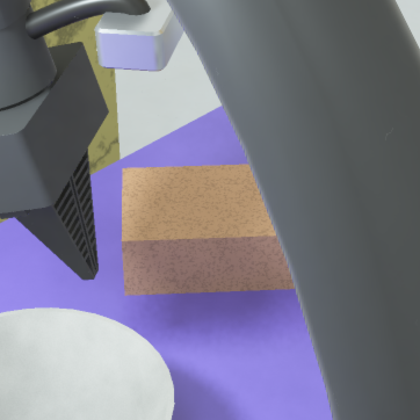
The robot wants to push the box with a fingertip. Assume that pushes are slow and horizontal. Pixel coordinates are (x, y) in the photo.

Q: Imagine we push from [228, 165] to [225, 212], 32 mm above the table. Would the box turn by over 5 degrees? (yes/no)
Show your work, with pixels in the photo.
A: In the photo, it goes mostly down.
The center of mass is at [224, 226]. Projected to the push's height, it's at [225, 219].
The push's line passes through the center of mass.
Pushing down, through the center of mass, slides it with almost no turn.
Answer: no
